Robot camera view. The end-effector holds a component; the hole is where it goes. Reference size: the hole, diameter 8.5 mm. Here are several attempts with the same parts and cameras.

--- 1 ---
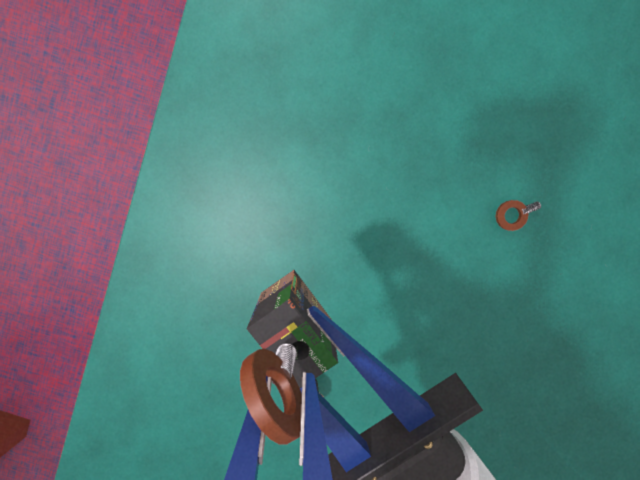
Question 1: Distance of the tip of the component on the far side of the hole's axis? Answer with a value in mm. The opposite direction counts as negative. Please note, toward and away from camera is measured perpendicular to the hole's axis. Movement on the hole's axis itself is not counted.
-1.8
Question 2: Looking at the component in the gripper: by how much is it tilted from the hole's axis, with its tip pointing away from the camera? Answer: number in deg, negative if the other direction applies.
-1
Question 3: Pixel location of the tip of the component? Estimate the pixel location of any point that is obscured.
[286, 352]
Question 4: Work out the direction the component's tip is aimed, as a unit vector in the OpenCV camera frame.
[0.05, -0.19, 0.98]

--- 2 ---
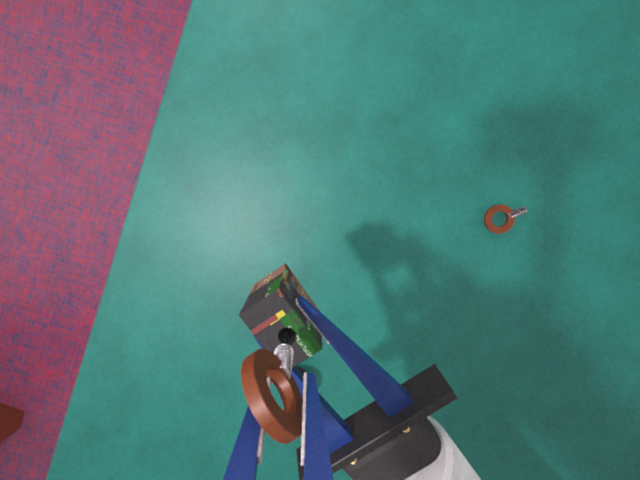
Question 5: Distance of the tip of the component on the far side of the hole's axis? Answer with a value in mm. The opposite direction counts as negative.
-2.0
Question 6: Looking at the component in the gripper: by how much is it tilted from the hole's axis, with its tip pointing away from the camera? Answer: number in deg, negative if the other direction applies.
0
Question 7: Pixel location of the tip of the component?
[284, 352]
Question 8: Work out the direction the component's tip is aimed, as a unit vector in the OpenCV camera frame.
[0.01, -0.18, 0.98]

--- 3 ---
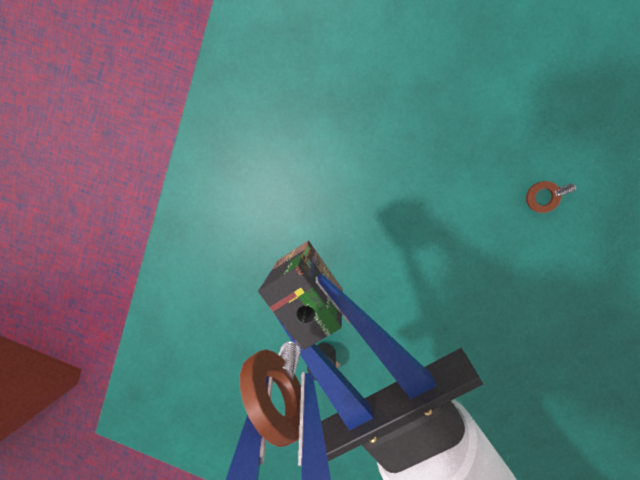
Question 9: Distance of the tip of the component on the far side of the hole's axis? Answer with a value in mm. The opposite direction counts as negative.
6.8
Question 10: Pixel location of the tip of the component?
[290, 350]
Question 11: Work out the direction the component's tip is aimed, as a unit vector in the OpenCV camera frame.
[0.10, -0.24, 0.96]

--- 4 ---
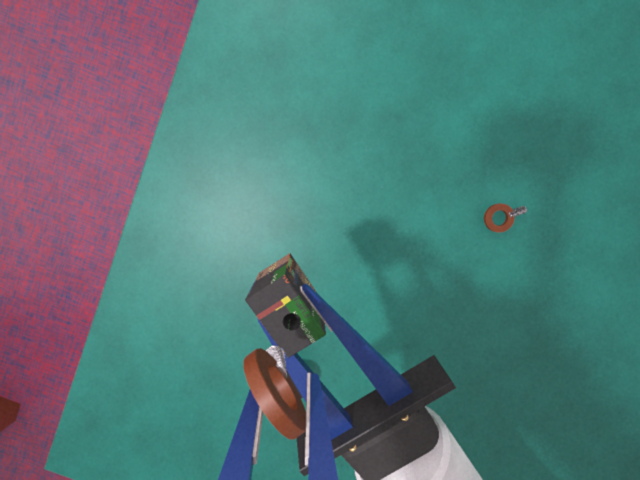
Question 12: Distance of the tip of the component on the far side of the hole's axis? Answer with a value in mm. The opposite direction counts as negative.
4.5
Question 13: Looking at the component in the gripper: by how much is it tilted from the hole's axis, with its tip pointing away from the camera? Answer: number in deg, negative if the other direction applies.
4
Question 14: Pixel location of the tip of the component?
[274, 354]
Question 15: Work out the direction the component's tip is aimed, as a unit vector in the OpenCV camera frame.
[-0.15, -0.13, 0.98]

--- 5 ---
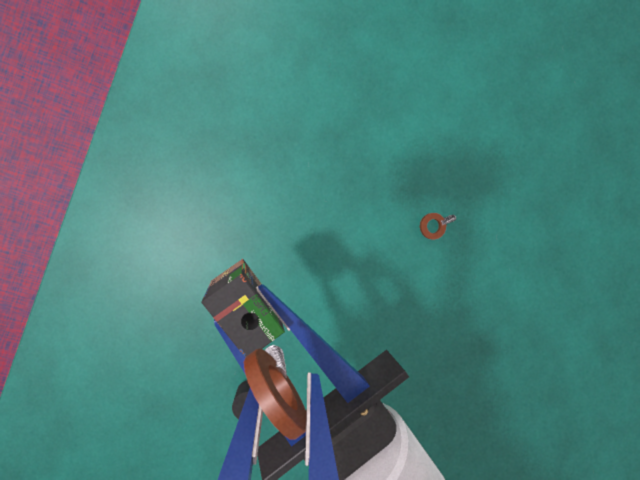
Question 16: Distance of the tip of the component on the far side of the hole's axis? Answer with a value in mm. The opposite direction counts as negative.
6.0
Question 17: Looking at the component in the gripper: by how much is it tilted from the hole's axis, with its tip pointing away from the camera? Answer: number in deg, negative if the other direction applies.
-2
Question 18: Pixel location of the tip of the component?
[273, 354]
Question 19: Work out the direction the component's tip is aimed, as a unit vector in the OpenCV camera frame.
[-0.17, -0.14, 0.98]

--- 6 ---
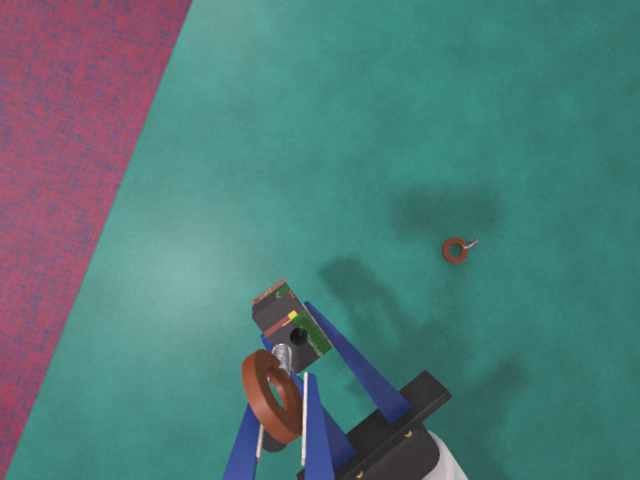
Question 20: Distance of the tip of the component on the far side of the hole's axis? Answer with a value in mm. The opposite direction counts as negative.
-3.7
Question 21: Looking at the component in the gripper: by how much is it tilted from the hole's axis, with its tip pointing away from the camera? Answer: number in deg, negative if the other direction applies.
-7
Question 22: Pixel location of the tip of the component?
[282, 352]
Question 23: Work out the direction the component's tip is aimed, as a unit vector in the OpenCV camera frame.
[-0.03, -0.18, 0.98]

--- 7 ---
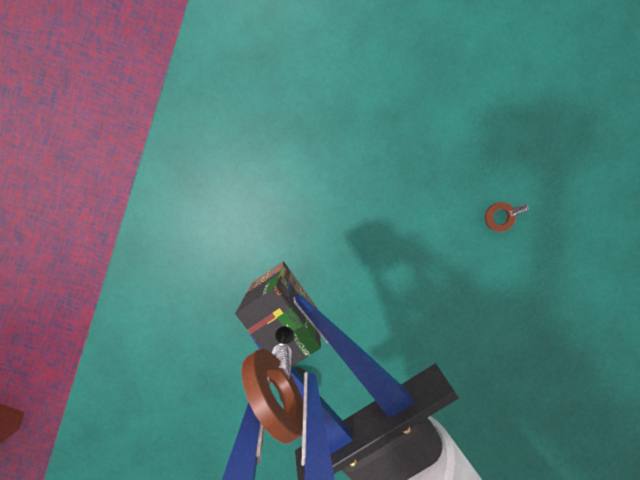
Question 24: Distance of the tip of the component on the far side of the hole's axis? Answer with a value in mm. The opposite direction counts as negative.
0.0
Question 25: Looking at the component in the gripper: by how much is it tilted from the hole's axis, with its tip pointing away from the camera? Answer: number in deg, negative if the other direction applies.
0
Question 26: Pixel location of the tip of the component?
[282, 352]
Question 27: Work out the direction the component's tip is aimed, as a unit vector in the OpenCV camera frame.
[-0.03, -0.18, 0.98]
